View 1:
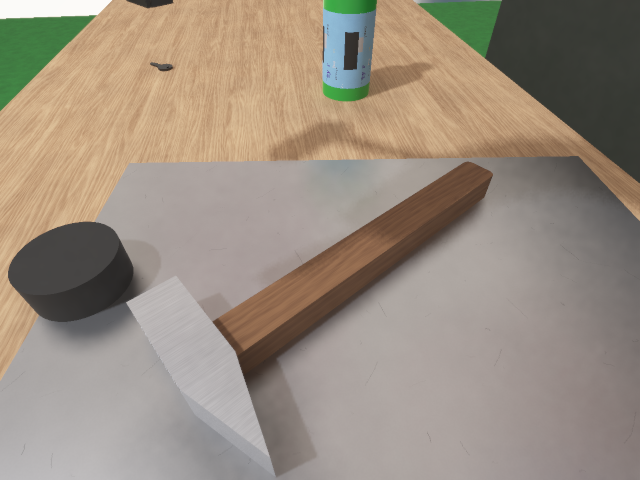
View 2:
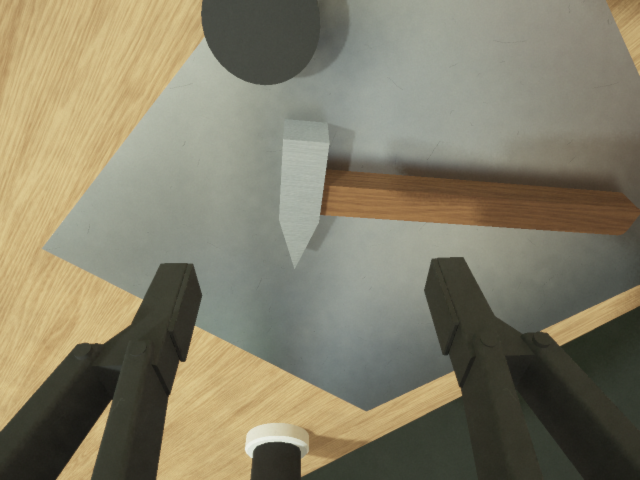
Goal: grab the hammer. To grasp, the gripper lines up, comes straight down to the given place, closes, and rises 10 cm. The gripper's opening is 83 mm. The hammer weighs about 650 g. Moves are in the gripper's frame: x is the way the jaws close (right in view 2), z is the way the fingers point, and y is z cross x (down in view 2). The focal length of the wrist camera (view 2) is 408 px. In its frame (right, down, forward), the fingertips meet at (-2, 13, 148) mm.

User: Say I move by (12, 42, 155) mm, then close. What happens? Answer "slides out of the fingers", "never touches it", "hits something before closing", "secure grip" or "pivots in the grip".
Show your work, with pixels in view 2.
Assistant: Open fingertips: (269, 162) and (385, 160)
Their height above the table: 2 mm
Way in: clear.
The fingers overlap it by 27 mm from their tips.
Width at the pads: 31 mm
Once gripped, the pads press on it about 5° from head-on.
Weight: about 650 g
Center of mass: (324, 190), 19 mm horizontally from the middle of where it's gripped
The pads can hold that.
Answer: secure grip

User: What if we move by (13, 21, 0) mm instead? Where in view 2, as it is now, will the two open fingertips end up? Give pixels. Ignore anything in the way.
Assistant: (241, 314) and (450, 310)

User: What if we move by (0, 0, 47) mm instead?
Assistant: (219, 202) and (403, 199)

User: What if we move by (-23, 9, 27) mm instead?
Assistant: (160, 249) and (355, 245)

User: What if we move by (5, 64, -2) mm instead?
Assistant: (235, 379) and (416, 374)

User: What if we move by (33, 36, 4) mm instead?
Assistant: (293, 329) and (485, 324)

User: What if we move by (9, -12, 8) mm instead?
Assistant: (220, 239) and (451, 234)

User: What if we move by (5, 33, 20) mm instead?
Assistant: (233, 296) and (416, 292)
